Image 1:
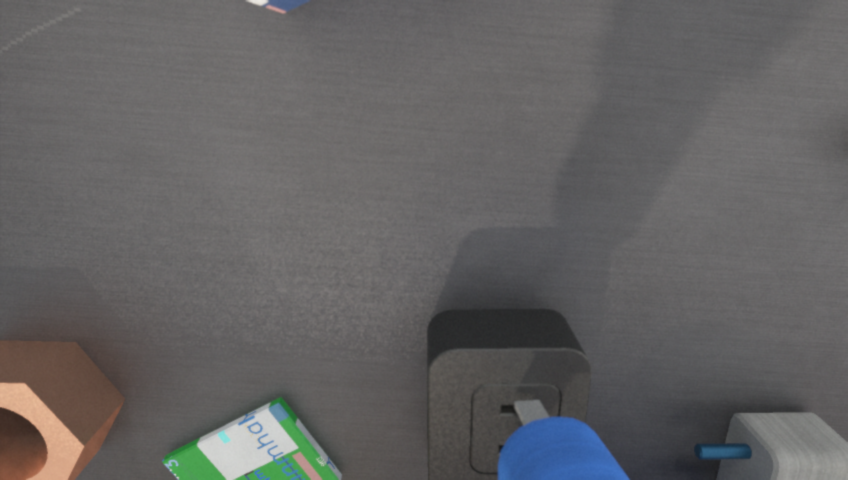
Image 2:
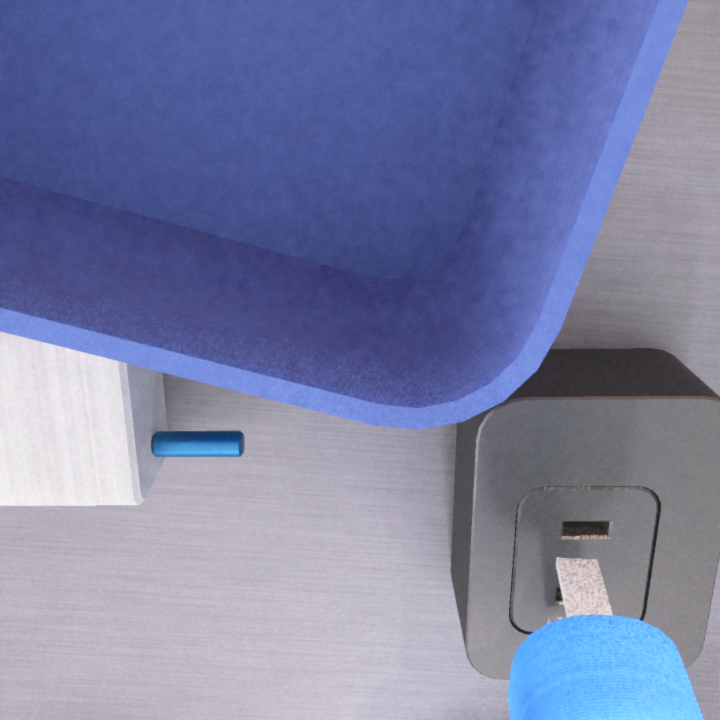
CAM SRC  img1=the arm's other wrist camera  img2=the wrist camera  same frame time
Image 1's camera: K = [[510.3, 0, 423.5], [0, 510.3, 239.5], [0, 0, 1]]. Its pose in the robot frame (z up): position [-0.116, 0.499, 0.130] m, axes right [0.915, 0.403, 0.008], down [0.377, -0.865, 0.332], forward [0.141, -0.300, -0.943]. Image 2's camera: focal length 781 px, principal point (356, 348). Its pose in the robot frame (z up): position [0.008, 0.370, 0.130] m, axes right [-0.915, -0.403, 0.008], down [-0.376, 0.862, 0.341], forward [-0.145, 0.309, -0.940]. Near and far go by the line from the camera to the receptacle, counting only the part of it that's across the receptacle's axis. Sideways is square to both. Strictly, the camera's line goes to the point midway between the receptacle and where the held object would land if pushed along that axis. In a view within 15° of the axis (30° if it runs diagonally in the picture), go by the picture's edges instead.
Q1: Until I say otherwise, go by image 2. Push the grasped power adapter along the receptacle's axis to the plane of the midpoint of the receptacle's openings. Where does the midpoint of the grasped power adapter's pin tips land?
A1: (567, 581)
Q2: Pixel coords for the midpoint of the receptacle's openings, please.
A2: (582, 563)
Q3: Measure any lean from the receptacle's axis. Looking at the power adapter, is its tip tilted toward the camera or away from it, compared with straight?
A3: toward
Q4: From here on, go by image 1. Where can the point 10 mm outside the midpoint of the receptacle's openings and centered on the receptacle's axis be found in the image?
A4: (521, 458)
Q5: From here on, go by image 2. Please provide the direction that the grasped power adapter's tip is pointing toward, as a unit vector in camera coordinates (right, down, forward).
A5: [0.08, -0.45, 0.89]
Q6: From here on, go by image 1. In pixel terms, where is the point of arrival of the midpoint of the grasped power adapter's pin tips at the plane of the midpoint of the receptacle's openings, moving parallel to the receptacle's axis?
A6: (523, 419)
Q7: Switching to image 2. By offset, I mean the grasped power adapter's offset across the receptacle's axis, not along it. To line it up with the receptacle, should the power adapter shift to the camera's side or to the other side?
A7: the camera's side
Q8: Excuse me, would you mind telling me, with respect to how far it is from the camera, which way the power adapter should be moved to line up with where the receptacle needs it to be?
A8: Nearer the camera
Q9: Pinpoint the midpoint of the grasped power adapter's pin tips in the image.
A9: (571, 590)
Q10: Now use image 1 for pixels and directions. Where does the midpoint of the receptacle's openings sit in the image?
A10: (514, 430)
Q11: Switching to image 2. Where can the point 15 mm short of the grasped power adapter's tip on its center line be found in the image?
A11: (588, 665)
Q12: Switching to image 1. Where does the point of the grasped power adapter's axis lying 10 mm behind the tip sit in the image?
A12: (537, 449)
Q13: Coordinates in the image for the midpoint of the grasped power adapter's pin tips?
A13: (525, 425)
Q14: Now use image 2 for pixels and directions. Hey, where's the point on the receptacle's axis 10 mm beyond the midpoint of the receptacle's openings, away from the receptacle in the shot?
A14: (601, 602)
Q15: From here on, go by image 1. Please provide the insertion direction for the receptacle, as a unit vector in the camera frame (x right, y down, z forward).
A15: [-0.01, -0.33, 0.94]
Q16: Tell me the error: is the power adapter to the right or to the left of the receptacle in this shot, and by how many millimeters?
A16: To the right, 3 millimeters
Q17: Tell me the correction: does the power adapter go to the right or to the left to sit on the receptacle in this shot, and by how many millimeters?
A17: To the left, 3 millimeters
